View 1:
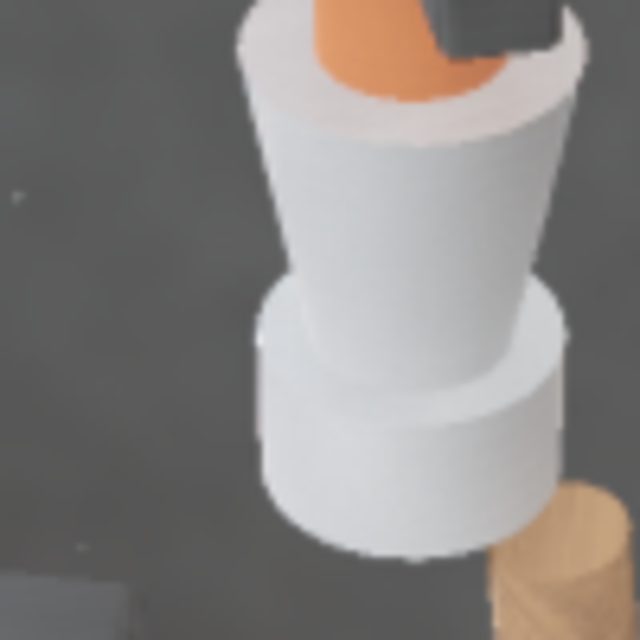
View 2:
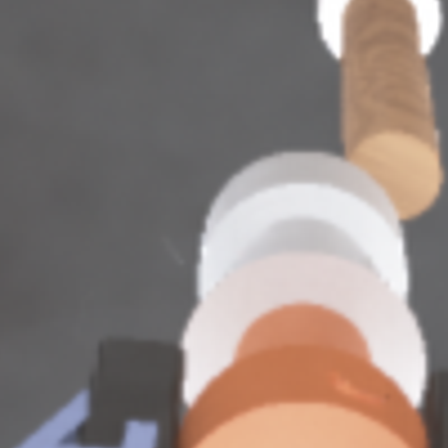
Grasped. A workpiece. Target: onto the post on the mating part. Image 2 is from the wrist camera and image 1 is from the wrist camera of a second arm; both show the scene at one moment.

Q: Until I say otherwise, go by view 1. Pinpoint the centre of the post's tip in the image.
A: (556, 530)

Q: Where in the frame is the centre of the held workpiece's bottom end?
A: (411, 464)

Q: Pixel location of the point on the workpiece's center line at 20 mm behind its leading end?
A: (411, 236)

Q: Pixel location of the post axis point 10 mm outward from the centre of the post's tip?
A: (545, 422)

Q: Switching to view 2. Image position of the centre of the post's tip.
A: (393, 176)

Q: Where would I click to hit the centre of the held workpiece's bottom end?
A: (302, 245)

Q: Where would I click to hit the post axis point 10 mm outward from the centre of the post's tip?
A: (396, 214)

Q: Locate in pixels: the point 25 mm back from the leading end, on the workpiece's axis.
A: (302, 328)

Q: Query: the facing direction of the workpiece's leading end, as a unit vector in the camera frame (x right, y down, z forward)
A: [0.00, -0.40, 0.92]

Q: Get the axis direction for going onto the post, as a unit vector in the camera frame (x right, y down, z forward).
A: [0.01, -0.49, 0.87]

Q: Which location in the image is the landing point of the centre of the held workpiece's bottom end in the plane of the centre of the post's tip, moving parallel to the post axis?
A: (302, 240)

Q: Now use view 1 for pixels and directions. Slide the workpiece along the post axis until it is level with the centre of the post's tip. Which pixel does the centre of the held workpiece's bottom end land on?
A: (413, 477)

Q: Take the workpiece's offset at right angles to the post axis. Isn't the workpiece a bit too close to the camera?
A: No

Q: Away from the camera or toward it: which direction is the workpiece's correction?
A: Toward the camera.

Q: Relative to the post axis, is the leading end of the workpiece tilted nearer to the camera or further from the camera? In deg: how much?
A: Nearer, 1°

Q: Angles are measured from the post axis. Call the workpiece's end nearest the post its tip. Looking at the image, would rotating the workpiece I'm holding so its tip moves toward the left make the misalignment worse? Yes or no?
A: Yes

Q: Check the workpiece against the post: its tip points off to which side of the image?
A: Left

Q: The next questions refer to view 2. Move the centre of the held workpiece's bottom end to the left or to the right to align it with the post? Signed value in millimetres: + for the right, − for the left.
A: 9.9

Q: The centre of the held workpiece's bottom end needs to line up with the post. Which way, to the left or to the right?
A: Right

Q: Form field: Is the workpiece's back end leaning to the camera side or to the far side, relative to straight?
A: The back end leans 6° to the camera side.
